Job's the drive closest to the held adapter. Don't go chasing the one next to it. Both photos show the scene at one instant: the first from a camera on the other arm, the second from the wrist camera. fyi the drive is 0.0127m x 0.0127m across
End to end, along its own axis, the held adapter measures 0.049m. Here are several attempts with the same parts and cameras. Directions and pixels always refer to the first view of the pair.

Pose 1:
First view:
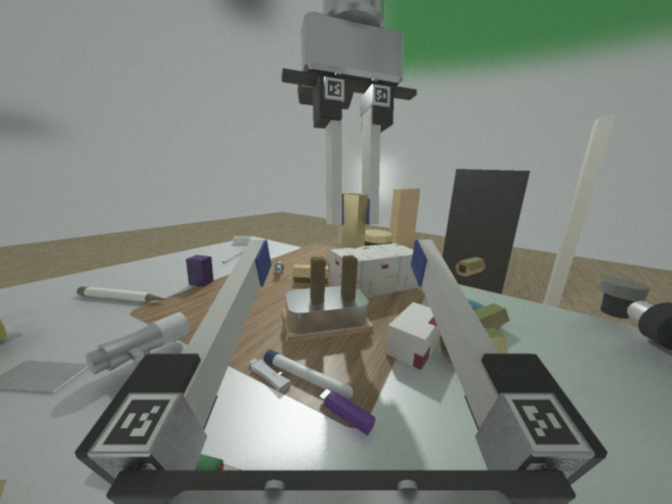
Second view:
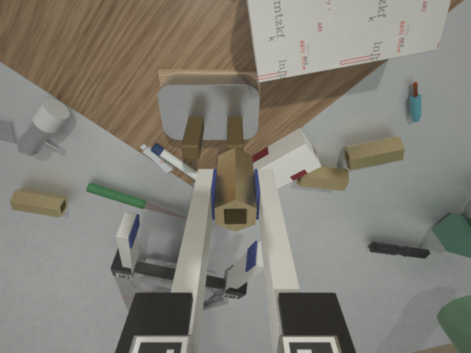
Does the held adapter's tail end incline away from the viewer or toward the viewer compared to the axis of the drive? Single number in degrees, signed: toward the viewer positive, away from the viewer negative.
0
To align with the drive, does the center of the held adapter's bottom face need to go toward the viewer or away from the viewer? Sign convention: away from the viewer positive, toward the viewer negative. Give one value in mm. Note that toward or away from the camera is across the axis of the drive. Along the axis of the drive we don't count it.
-0.2
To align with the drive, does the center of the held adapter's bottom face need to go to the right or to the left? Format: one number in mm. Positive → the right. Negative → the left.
0.0
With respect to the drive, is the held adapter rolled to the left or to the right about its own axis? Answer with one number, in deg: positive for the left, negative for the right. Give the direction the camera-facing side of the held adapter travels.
0
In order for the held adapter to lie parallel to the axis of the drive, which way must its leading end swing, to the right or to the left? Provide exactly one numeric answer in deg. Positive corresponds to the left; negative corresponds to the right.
0
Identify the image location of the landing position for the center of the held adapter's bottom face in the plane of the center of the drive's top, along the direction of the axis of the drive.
(350, 256)

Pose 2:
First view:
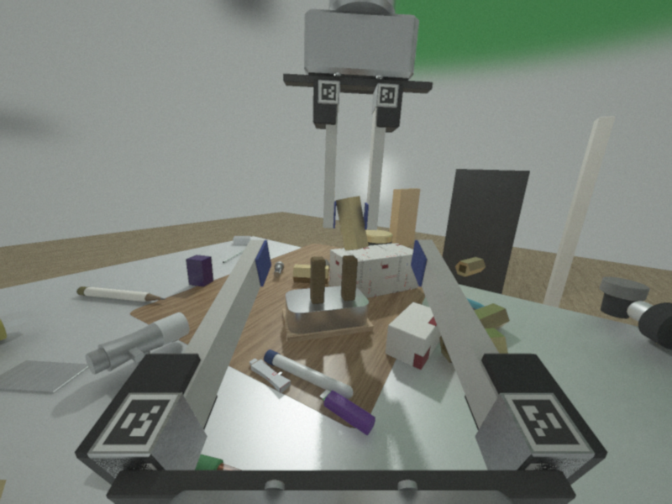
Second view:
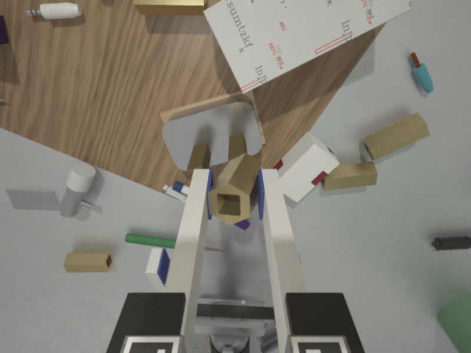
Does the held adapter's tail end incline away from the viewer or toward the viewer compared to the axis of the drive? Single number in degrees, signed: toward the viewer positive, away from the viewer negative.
-6
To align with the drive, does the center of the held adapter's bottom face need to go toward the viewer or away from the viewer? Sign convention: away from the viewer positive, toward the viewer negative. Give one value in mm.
-1.8
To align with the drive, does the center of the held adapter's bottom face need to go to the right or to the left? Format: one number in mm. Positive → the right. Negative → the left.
-5.4
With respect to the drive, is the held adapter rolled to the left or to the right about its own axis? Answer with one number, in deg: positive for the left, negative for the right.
13
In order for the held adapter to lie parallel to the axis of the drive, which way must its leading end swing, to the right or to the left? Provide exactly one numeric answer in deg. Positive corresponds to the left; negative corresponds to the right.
14
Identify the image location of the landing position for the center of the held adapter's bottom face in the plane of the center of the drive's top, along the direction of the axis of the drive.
(355, 256)

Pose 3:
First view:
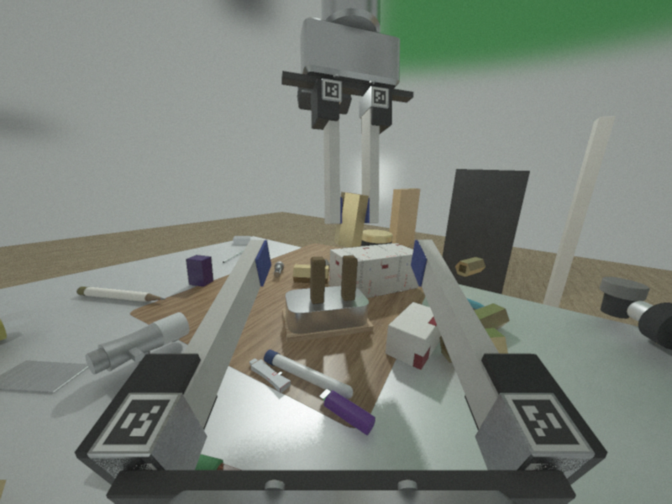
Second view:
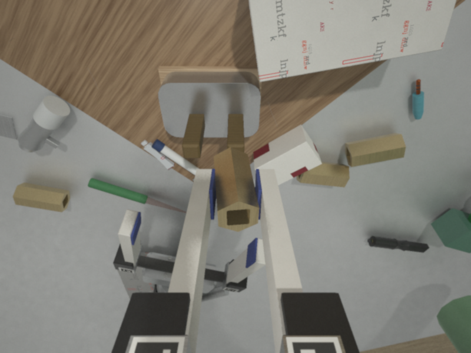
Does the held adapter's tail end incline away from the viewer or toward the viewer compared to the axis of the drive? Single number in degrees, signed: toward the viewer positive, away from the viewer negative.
-2
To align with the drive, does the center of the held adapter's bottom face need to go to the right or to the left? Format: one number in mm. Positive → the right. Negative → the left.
3.7
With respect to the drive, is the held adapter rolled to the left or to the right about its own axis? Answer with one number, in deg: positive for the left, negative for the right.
0
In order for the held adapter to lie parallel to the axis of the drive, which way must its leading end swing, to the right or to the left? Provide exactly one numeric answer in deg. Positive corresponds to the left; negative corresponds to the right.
-5
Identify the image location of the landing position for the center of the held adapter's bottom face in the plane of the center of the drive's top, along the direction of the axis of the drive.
(346, 256)

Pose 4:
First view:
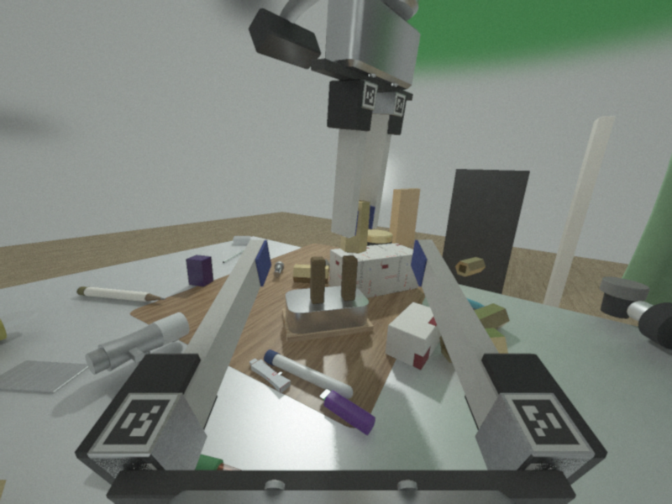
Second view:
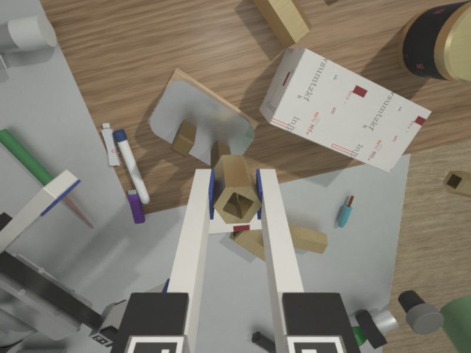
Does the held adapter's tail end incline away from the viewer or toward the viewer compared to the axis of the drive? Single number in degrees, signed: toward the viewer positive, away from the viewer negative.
0
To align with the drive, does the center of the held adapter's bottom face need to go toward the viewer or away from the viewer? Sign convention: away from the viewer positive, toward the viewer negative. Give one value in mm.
-6.4
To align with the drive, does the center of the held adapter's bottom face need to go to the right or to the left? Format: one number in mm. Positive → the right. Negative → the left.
-2.7
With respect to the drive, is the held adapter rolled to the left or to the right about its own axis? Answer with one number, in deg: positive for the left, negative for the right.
-3
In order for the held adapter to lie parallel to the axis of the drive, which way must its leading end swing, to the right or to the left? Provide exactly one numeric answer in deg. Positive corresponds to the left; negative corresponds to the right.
0
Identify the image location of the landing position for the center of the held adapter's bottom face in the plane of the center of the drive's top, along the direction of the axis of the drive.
(353, 254)
